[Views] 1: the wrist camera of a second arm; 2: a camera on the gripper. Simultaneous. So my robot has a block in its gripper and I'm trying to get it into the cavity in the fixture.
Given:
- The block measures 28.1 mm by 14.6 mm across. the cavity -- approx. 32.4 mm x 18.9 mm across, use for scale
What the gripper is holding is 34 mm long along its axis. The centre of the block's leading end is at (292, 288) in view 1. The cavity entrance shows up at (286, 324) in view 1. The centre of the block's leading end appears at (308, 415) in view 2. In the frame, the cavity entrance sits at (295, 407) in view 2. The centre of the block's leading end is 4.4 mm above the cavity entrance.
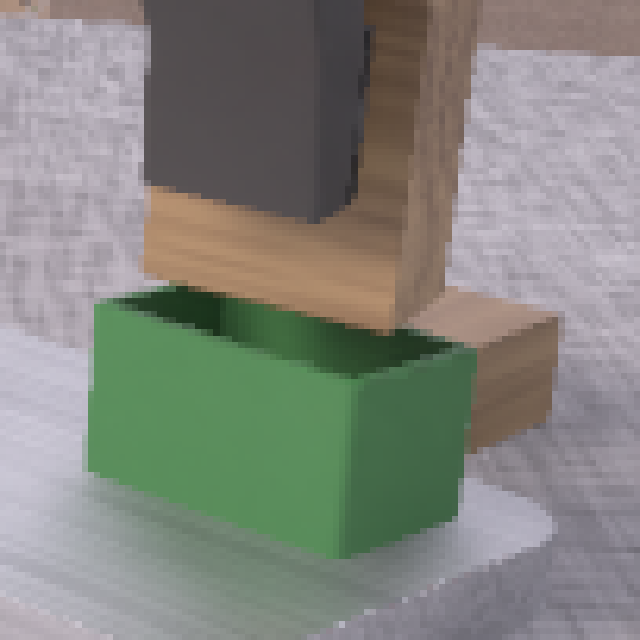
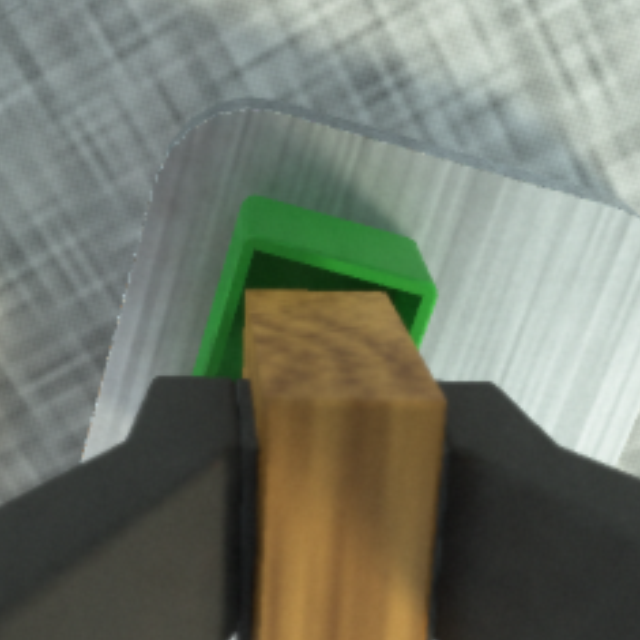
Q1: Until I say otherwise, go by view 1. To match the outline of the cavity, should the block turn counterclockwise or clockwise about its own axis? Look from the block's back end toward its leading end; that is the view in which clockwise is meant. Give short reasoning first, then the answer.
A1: Across its leading end, its midline runs from (175, 260) to (412, 317)
Matched to the cavity, that would run from (193, 253) to (396, 325)
So it's rolled about 14° counterclockwise
Answer: Clockwise
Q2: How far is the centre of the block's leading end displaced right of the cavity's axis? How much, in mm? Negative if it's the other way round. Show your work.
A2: Leading end at (292, 288), cavity at (286, 324)
Gap along the axis ≈ 4.4 mm
Pushed straight in, it lands at (288, 328)
Its miss has a component of 2.9 px right
Scale that way ≈ 9.52 px/mm
Offset = 2.9 / 9.52 = 0.3 mm
Answer: 0.3
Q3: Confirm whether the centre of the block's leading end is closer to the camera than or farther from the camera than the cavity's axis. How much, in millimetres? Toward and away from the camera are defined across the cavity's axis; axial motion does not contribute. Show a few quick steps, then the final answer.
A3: View 1: leading end at (292, 288), cavity at (286, 324)
View 2: leading end at (308, 415), cavity at (295, 407)
Let g be the gap along the axis, d the offset away from view 1's camera, and s the offset to the right in view 1
s ≈ 0.3 mm
In view 1 it looks 3.8 mm out along the axis: 0.96 g + 0.27 d = 3.8
In view 2 it looks 1.4 mm across the axis (right is positive): -0.96 d - 0.28 s = 1.4
Solving: g = 4.4 mm, d = -1.5 mm
Answer: Closer, 1.5 mm
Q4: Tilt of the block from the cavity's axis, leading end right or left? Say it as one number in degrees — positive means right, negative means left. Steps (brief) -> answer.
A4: Leading end at (292, 288)
10 mm back along its center line: (302, 197)
If it were straight, that would be at (301, 196)
The difference has a component of 1.1 px right
At about 9.7 px/mm, that's 1.1 / 9.7 = 0.1 mm
Its back end leans asin(0.1 / 10) = 1° that way, so its leading end points left
Answer: -1
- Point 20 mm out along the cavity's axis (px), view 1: (303, 140)
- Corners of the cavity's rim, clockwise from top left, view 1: (111, 302), (223, 275), (463, 346), (355, 378)
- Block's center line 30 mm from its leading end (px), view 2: (339, 537)
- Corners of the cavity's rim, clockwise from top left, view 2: (254, 249), (422, 296), (332, 553), (175, 511)
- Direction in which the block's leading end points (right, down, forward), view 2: [-0.01, -0.32, 0.95]
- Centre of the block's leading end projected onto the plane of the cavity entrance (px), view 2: (307, 400)
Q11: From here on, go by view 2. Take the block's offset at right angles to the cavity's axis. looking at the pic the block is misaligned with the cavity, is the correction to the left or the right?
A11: to the left
